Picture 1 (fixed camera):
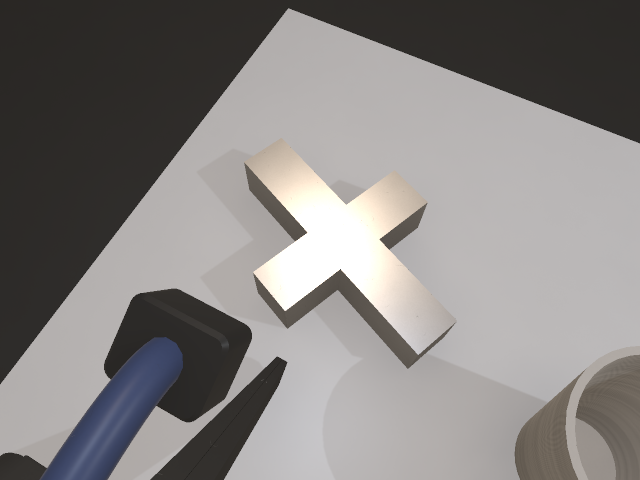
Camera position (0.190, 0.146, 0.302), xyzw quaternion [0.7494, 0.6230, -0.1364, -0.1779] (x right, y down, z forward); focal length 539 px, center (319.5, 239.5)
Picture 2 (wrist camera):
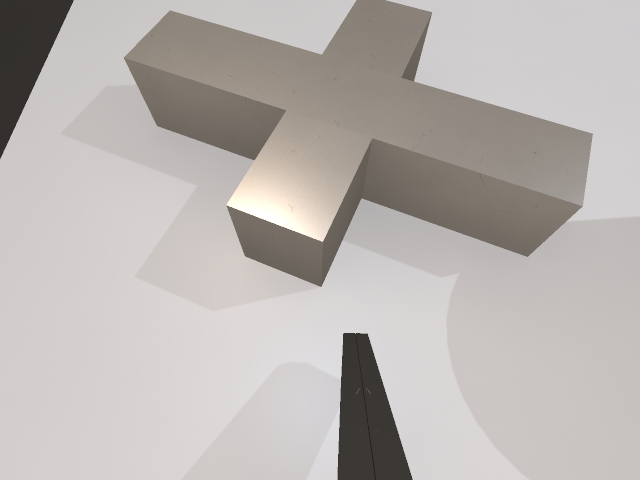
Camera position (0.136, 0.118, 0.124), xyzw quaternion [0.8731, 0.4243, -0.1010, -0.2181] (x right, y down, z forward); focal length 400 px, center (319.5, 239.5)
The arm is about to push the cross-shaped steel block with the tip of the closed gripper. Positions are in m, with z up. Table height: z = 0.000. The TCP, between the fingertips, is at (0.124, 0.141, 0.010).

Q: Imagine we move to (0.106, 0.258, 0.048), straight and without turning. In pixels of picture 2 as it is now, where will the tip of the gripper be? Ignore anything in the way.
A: (628, 31)

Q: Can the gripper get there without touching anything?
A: No
